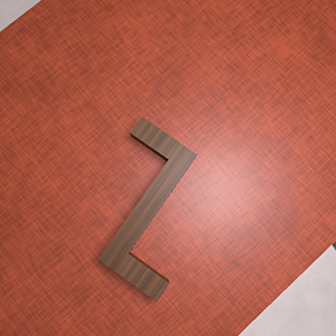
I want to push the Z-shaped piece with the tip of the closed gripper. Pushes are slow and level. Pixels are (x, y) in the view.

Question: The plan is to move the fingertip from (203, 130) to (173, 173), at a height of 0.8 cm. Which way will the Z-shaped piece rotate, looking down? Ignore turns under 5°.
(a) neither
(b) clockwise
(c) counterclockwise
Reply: a

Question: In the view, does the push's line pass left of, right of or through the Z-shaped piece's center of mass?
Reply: Through it

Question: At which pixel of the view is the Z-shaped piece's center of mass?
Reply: (149, 205)
